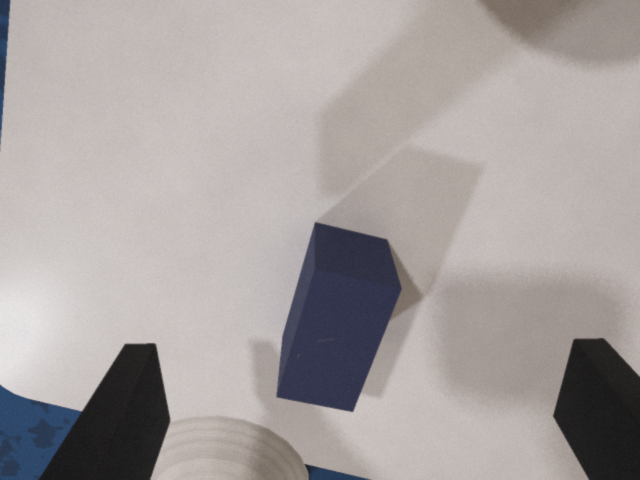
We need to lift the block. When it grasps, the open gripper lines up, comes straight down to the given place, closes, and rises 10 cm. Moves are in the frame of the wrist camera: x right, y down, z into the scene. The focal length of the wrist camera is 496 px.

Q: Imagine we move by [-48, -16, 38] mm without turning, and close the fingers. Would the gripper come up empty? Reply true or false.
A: true

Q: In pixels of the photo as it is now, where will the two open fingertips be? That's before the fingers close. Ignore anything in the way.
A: [47, 294] and [346, 291]

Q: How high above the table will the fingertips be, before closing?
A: 7 mm

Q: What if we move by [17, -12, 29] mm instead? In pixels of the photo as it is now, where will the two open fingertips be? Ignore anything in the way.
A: [252, 314] and [570, 311]

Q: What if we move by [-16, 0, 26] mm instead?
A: [134, 357] and [459, 354]

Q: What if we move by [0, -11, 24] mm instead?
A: [190, 318] and [521, 314]

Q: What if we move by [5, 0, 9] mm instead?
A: [195, 374] and [566, 370]

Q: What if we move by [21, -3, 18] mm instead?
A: [265, 351] and [609, 347]

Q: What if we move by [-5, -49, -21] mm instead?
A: [104, 154] and [593, 149]

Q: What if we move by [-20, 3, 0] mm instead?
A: [78, 395] and [477, 391]
